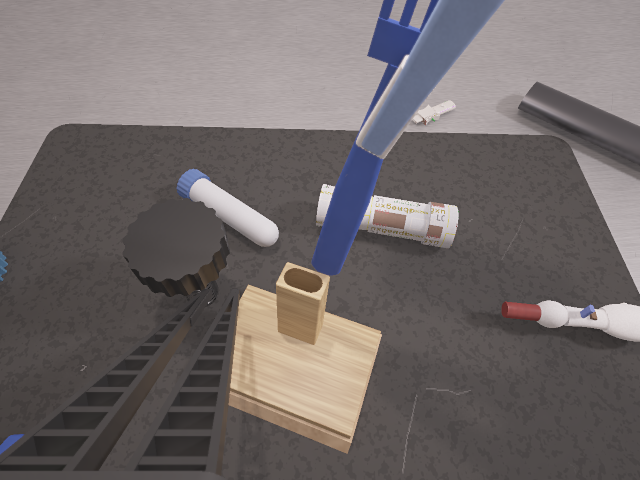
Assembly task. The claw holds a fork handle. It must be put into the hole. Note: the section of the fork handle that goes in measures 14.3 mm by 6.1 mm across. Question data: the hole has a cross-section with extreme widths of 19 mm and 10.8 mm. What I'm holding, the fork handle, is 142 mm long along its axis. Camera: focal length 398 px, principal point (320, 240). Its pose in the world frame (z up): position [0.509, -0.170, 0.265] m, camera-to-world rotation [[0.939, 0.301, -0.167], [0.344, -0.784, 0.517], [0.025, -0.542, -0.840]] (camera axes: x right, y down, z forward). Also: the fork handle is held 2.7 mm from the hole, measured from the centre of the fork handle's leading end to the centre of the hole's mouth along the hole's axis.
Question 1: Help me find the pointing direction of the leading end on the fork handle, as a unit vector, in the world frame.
[-0.13, -0.12, -0.98]
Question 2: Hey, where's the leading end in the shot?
(324, 270)
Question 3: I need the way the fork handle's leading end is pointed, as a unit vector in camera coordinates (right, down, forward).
[-0.19, 0.59, 0.79]
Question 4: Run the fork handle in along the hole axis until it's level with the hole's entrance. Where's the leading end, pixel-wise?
(323, 273)
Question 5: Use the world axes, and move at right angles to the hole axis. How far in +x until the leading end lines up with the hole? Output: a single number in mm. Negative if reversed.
-7.9
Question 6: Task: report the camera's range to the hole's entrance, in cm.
19.0 cm
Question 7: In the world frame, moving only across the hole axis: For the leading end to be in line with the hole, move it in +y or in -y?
-y
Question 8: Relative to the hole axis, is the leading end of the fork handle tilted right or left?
left
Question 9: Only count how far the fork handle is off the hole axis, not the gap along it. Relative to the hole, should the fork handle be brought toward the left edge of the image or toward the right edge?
It should be brought toward the left edge.
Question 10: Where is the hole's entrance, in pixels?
(303, 280)
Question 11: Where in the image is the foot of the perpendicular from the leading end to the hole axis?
(303, 276)
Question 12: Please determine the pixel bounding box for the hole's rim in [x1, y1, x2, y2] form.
[283, 268, 322, 292]
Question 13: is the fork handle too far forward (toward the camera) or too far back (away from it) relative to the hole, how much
too far back, 4.7 mm
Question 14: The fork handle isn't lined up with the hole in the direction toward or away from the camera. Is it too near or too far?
Too far
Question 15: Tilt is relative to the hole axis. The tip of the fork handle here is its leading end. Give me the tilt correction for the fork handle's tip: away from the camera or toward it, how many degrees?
Toward the camera, 2°
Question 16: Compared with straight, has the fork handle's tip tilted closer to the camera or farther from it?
Farther from the camera.
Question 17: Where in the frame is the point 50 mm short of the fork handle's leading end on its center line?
(350, 200)
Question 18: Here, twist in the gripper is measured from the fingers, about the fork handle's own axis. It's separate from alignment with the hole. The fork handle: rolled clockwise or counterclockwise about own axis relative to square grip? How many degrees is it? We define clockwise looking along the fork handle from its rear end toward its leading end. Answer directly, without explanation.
0°
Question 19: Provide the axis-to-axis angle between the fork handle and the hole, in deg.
7°
